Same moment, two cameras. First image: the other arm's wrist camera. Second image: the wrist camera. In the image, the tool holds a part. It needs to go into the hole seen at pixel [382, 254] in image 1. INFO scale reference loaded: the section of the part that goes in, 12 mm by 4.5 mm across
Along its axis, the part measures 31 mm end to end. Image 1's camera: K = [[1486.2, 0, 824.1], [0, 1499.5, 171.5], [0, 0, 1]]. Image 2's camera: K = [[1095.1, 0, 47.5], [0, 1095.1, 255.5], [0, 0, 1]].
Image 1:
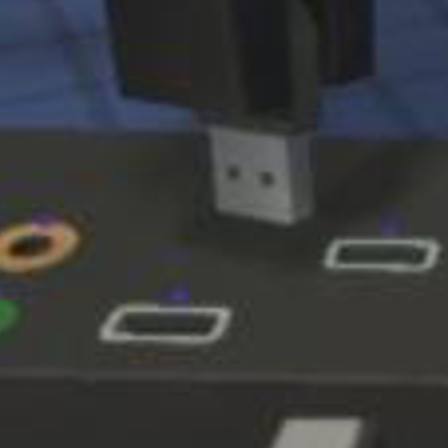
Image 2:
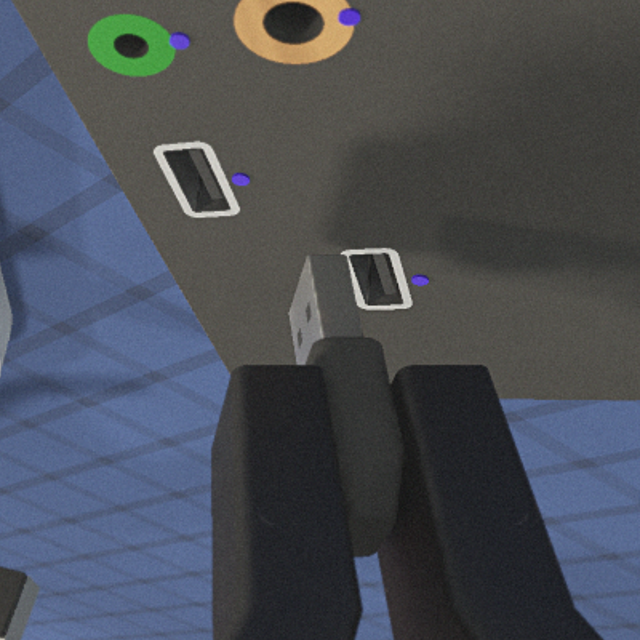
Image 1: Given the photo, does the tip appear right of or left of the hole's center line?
Left

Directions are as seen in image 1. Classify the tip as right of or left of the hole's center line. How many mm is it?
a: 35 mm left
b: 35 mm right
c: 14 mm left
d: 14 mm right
c

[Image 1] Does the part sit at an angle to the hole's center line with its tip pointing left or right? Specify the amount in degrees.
3.7° left

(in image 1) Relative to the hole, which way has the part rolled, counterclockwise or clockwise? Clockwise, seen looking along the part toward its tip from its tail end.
Clockwise

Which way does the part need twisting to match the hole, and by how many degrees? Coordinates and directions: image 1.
Counterclockwise, 23.2°

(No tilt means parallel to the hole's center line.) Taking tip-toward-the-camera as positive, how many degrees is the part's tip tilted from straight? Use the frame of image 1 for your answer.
12.6 degrees

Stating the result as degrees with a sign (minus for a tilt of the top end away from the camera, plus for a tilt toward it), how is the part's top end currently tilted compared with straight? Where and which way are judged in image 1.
-12.6°
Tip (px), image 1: (265, 213)
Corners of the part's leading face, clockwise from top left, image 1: (216, 211), (240, 201), (314, 215), (291, 225)
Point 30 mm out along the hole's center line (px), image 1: (360, 55)
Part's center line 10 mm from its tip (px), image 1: (259, 139)
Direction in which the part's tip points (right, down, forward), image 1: [-0.04, 0.95, 0.30]
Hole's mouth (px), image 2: (376, 280)
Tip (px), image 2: (316, 284)
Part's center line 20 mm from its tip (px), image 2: (344, 440)
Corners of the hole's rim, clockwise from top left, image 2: (347, 254), (388, 252), (404, 304), (365, 305)
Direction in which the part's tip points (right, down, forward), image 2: [0.00, -0.80, 0.59]
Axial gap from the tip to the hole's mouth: 9 mm
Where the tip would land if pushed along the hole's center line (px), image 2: (322, 222)
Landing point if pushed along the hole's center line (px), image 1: (273, 269)
